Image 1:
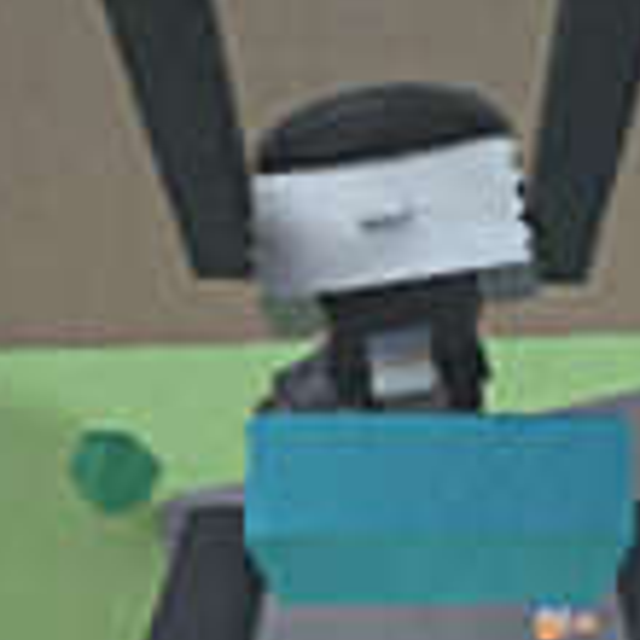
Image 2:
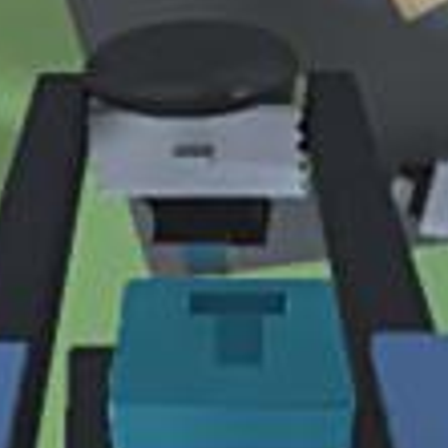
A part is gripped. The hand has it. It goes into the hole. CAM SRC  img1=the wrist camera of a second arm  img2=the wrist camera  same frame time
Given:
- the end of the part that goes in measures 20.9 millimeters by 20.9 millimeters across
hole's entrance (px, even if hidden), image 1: [451, 468]
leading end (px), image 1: [415, 413]
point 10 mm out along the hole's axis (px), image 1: [450, 403]
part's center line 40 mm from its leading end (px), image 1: [385, 177]
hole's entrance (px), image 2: [239, 327]
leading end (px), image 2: [215, 244]
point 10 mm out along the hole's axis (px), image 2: [239, 292]
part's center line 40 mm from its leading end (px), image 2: [193, 87]
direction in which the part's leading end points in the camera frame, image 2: [0.08, 0.82, 0.57]
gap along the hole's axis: 13.2 mm
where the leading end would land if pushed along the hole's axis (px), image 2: [215, 289]
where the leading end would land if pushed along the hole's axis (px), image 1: [416, 495]
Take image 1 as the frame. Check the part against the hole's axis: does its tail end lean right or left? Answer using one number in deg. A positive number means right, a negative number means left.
-6
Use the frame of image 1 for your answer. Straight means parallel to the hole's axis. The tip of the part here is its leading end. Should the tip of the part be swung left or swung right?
It should be swung left.
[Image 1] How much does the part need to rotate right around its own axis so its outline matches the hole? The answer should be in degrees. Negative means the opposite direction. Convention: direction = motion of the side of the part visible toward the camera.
8
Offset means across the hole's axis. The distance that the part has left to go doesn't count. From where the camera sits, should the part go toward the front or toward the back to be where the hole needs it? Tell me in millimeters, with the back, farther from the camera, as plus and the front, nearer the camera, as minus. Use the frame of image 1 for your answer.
-12.2 mm
